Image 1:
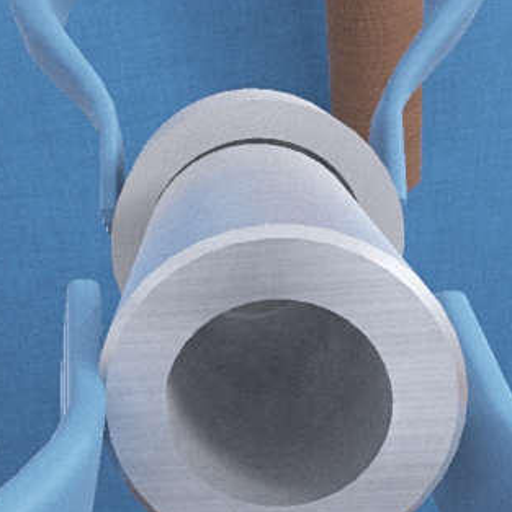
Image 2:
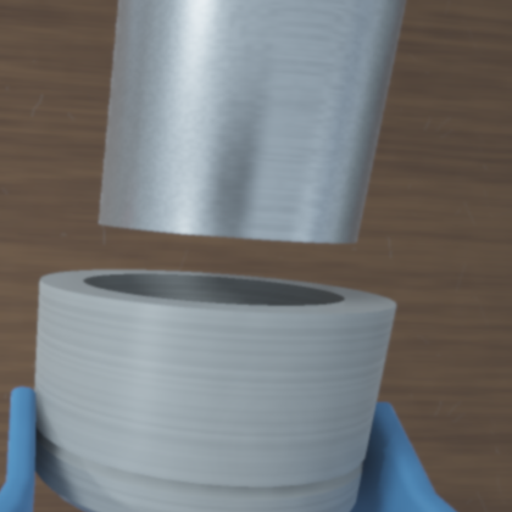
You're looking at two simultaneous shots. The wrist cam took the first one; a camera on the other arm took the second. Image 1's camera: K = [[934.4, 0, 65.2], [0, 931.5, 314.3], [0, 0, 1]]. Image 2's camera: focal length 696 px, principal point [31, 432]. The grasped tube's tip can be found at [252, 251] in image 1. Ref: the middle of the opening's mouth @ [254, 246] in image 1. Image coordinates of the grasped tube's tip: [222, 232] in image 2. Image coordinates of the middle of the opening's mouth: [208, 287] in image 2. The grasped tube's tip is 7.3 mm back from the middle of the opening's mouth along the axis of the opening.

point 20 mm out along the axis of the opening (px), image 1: [262, 277]
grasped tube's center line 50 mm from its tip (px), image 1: [268, 358]
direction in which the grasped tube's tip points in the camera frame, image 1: [0.15, -0.28, 0.95]
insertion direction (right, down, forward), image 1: [0.14, -0.29, 0.95]
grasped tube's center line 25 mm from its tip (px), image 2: [253, 17]
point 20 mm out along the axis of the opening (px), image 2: [228, 128]
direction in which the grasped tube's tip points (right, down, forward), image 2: [-0.06, 0.95, 0.32]
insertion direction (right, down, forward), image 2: [-0.04, 0.95, 0.31]
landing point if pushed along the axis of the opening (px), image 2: [215, 288]
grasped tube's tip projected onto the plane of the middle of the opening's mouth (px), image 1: [249, 241]
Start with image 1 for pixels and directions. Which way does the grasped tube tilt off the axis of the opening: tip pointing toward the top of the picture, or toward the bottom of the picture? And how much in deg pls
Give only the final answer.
0°
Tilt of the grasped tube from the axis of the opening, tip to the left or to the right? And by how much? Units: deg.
right, 1°
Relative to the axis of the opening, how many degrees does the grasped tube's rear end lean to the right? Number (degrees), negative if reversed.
-1
